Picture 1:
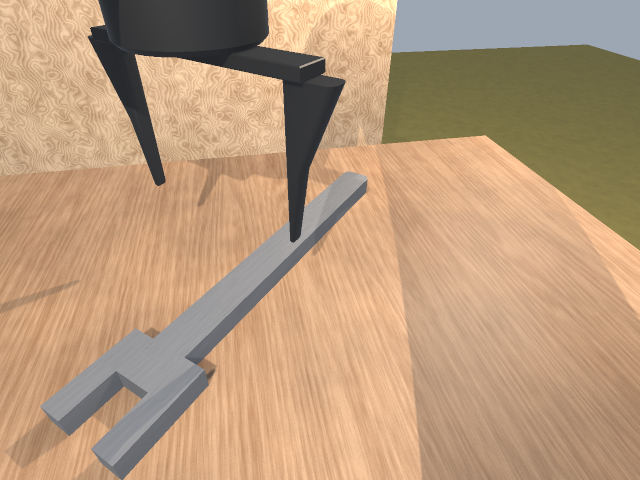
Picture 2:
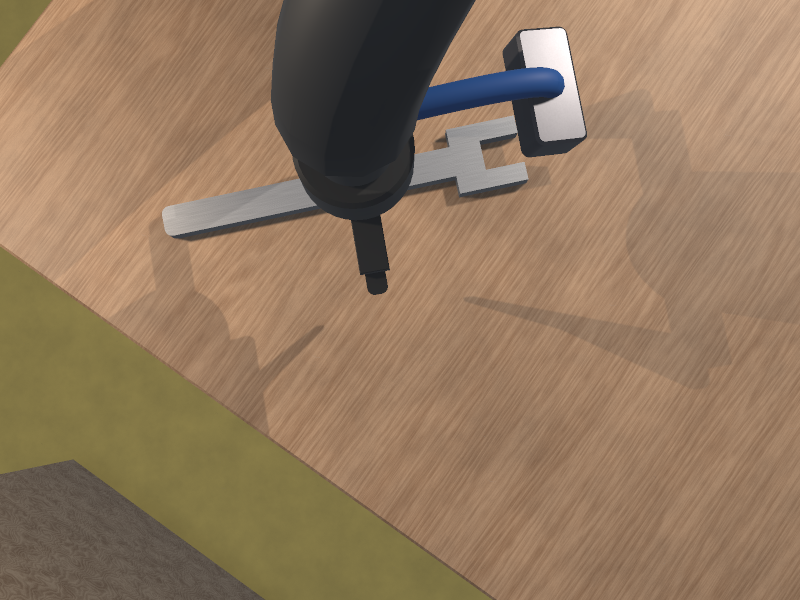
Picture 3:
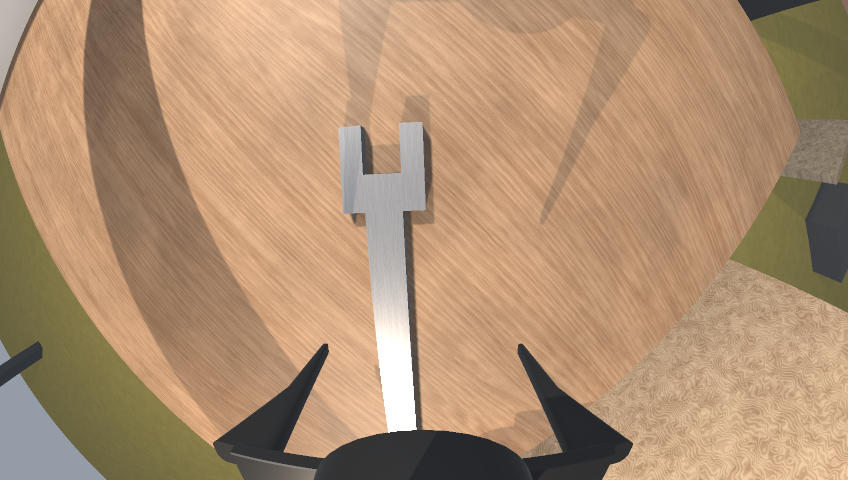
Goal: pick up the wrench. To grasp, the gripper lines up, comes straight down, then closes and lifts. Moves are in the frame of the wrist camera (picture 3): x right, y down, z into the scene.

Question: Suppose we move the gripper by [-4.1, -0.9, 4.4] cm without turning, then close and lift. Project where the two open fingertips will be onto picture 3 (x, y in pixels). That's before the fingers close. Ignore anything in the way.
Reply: [288, 311] and [438, 315]

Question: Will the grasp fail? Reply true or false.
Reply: false

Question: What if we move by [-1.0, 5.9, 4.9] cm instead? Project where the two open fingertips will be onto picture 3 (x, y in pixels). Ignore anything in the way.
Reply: [338, 401] and [480, 403]

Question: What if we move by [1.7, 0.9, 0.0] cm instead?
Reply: [359, 365] and [545, 361]
